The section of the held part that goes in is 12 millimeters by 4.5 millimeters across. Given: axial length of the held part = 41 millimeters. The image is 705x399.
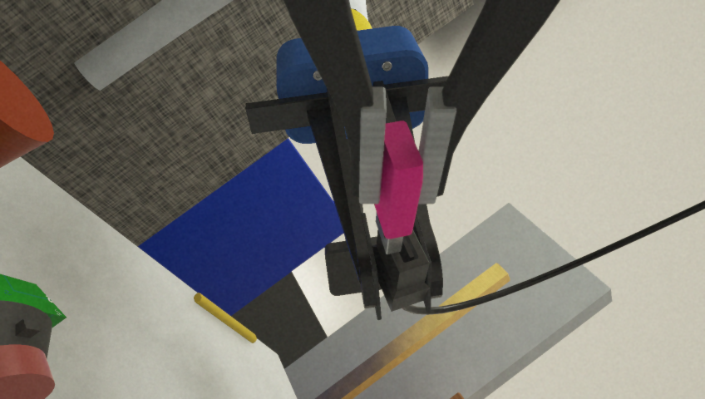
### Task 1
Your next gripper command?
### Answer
Roll the held part 6 degrees anticlockwise, as seen from its back end. Move the held part 5 mm to the right. Then guide it straight in.

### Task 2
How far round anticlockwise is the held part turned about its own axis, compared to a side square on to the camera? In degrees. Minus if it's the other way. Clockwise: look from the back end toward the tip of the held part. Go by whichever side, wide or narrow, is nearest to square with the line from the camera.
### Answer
23

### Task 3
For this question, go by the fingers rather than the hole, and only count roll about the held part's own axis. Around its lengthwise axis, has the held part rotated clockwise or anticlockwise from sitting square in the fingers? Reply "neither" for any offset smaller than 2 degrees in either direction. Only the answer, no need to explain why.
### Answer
anticlockwise
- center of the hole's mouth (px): (403, 243)
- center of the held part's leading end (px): (387, 236)
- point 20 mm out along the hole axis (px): (409, 205)
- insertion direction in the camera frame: [-0.01, 0.58, 0.82]
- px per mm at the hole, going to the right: 3.3
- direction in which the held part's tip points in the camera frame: [-0.02, 0.58, 0.82]
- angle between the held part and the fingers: 1 degree
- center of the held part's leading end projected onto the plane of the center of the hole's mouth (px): (387, 240)
